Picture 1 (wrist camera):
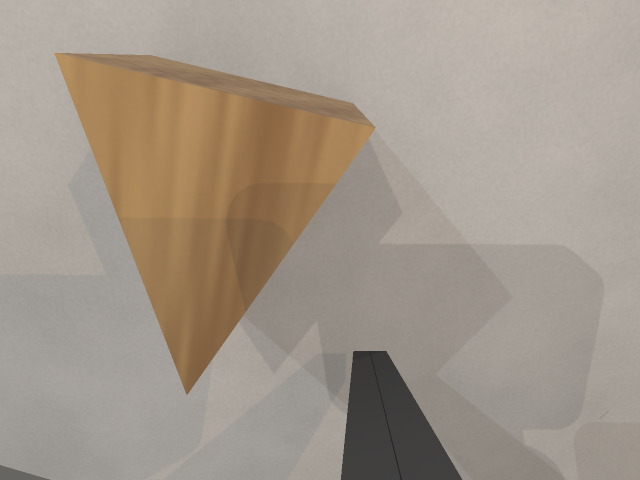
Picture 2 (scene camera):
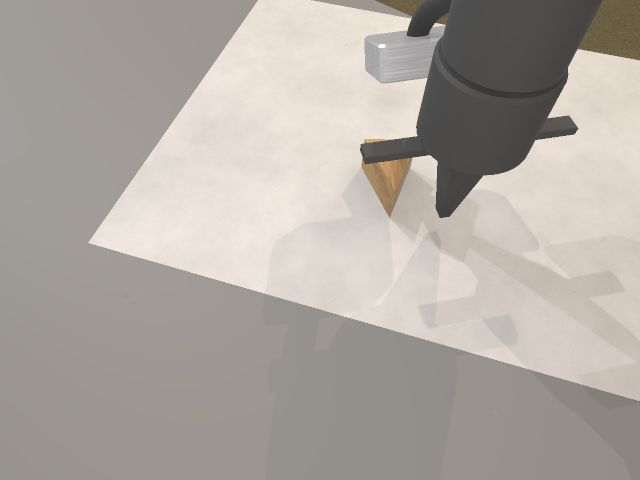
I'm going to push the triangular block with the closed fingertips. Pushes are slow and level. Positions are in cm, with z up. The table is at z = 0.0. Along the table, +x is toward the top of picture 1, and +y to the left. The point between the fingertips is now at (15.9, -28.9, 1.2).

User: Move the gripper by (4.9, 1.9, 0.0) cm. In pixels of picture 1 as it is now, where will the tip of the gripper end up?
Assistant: (274, 153)

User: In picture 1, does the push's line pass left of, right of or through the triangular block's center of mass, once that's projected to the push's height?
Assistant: Right of it

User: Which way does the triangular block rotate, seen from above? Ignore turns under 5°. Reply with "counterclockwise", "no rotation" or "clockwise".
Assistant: counterclockwise
